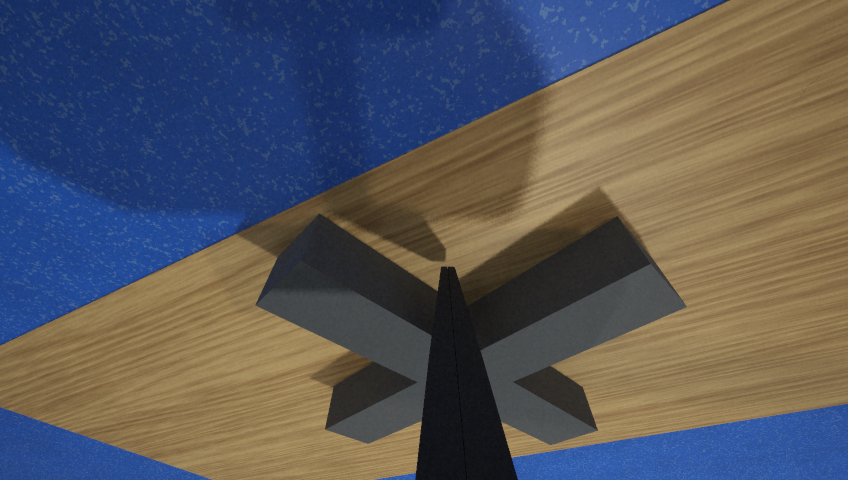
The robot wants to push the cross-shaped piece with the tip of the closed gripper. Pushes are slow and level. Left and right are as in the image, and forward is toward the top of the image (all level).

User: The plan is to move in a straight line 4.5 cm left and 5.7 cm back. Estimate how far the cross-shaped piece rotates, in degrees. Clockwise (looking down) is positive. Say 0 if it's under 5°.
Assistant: -37

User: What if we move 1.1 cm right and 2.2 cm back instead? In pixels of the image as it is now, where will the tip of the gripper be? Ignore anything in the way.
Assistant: [471, 309]

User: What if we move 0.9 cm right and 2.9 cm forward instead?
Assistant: [480, 206]
